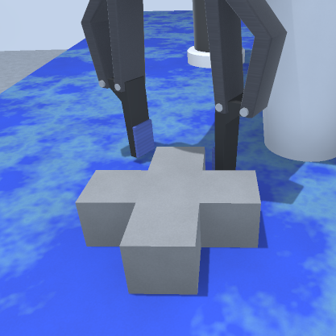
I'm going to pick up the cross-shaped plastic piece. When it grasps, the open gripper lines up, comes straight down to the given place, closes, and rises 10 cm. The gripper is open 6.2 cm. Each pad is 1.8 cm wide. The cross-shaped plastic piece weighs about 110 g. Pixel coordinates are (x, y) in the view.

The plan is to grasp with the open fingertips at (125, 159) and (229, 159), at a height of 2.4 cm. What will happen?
It's held firmly, and lifts cleanly.
